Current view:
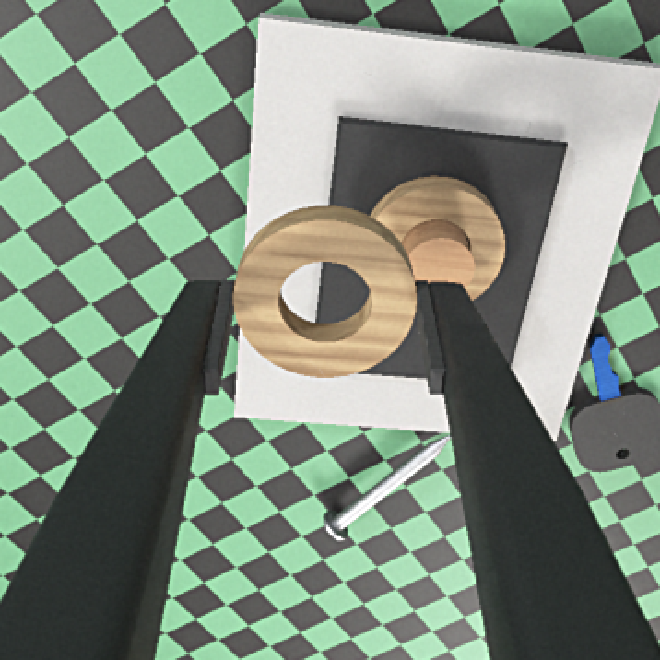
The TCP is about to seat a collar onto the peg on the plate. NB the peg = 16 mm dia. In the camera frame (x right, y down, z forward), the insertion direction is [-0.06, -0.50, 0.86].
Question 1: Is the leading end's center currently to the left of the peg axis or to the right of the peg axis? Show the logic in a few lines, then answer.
Leading end at [325, 285], peg at [439, 270]
Gap along the axis ≈ 29.0 mm
Pushed straight on, it lands at [326, 219]
Its miss has a component of 106.1 px to the left
Scale that way ≈ 4.53 px/mm
Offset = 106.1 / 4.53 = 23.4 mm
So: left
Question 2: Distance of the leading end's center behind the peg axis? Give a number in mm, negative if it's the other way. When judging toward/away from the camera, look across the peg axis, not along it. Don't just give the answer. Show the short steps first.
Leading end at [325, 285], peg at [439, 270]
Gap along the axis ≈ 29.0 mm
Pushed straight on, it lands at [326, 219]
Its miss has a component of 64.0 px toward the viewer
Scale that way ≈ 4.05 px/mm
Offset = 64.0 / 4.05 = 15.8 mm
So: -15.8
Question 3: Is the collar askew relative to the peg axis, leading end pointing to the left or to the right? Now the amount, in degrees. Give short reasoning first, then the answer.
Leading end at [325, 285]
10 mm back along its center line: [325, 313]
If it were straight, that would be at [325, 313]
The difference has a component of 0.1 px to the left
At about 5.66 px/mm, that's 0.1 / 5.66 = 0.0 mm
Its back end leans asin(0.0 / 10) = 0° that way
So: 0 degrees
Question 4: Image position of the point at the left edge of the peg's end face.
[404, 274]
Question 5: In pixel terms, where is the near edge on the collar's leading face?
[312, 205]
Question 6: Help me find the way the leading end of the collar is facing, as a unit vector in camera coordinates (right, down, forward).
[-0.05, -0.50, 0.86]
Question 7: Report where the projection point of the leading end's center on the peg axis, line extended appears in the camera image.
[455, 340]
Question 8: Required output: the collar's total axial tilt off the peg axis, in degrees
0 degrees
